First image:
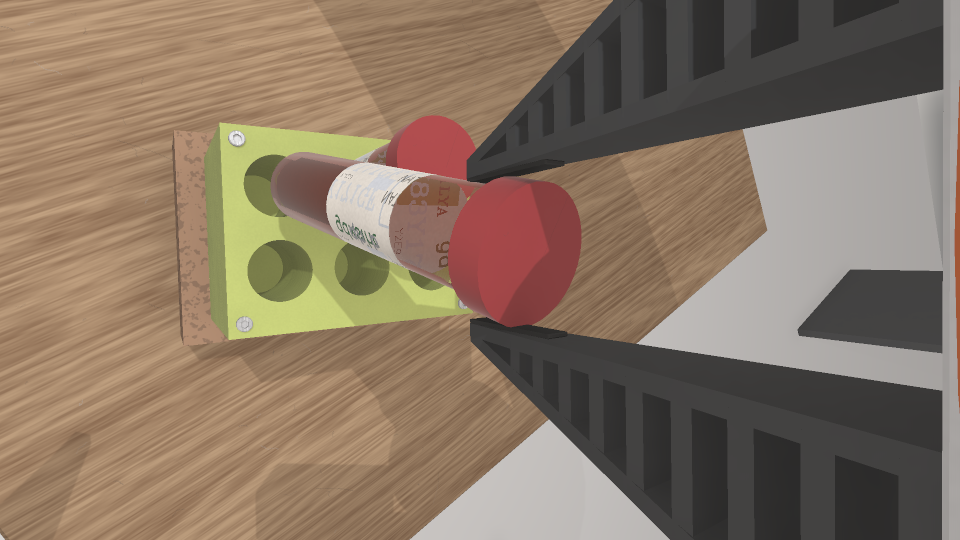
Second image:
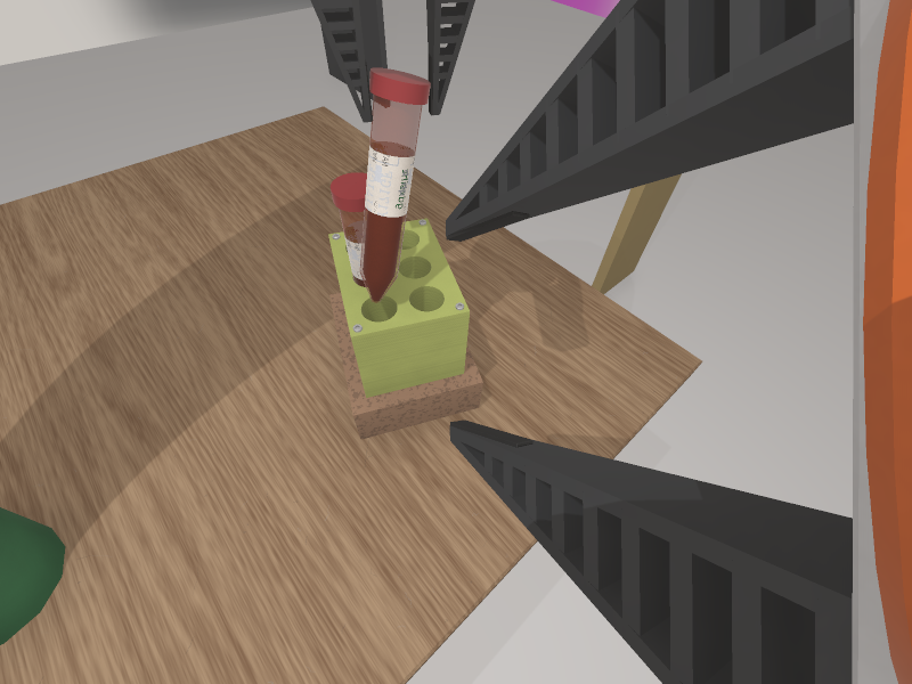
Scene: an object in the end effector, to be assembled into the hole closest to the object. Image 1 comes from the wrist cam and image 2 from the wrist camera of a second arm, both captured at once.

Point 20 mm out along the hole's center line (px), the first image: (288, 179)
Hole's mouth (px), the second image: (379, 308)
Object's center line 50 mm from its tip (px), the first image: (342, 198)
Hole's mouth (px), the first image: (277, 185)
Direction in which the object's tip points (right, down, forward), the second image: [-0.21, 0.76, 0.62]
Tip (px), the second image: (375, 300)
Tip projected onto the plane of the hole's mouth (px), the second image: (377, 308)
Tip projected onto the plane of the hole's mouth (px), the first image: (278, 182)
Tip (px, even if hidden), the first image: (282, 179)
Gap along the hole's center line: 7.9 mm
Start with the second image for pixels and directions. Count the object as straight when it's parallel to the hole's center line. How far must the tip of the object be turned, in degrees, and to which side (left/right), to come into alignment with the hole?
13 degrees, right
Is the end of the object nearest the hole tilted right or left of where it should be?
left
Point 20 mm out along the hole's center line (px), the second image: (376, 287)
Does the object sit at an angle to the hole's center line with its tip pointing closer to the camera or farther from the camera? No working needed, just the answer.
Closer
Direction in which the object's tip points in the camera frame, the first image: [-0.65, -0.23, 0.72]
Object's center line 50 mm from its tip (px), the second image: (383, 231)
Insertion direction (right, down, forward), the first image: [-0.54, -0.01, 0.84]
